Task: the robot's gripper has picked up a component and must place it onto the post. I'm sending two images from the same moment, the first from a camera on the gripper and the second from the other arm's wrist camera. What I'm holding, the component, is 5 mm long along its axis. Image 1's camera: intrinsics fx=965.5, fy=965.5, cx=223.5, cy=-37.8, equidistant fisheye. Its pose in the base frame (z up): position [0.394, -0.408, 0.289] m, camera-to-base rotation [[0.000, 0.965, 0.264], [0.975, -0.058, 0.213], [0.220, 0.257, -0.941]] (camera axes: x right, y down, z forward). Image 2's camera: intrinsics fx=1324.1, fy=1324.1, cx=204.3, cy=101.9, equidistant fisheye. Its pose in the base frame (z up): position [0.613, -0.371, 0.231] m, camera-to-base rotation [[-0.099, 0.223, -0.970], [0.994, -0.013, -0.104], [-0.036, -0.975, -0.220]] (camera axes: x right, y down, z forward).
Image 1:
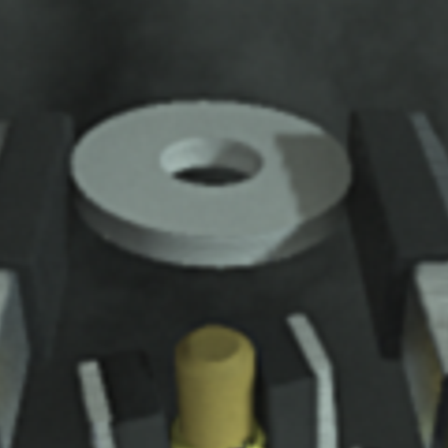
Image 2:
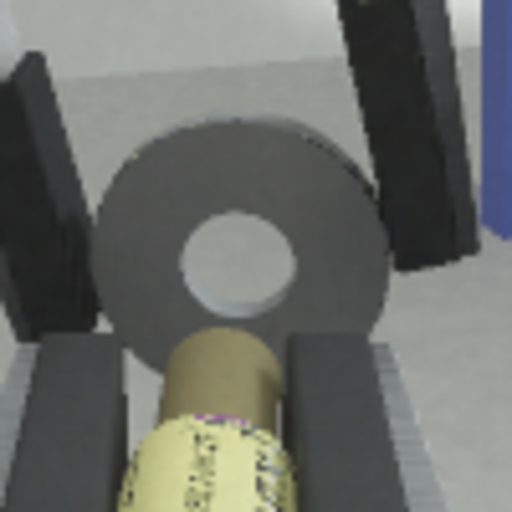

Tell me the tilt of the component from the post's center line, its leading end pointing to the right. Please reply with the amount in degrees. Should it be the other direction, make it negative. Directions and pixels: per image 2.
-4
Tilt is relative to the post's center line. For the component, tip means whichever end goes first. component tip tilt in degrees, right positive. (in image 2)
-4
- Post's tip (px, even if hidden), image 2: [223, 369]
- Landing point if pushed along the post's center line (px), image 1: [213, 337]
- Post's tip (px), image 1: [213, 344]
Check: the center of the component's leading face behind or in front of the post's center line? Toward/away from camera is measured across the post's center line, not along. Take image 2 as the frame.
Behind
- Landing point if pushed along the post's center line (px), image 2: [226, 381]
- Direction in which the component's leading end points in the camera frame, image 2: [-0.13, 0.25, -0.96]
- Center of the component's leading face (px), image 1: [211, 189]
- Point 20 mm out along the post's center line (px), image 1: [212, 242]
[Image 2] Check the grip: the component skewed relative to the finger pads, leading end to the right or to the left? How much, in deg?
Unclear from this view: somewhere between 23° left and 10° right. I'd look again from closer, or from another side.
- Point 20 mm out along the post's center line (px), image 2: [232, 284]
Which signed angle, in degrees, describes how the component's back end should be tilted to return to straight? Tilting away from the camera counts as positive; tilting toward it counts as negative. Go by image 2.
-3°
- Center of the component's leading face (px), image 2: [238, 266]
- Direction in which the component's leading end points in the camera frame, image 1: [-0.03, 0.96, 0.29]
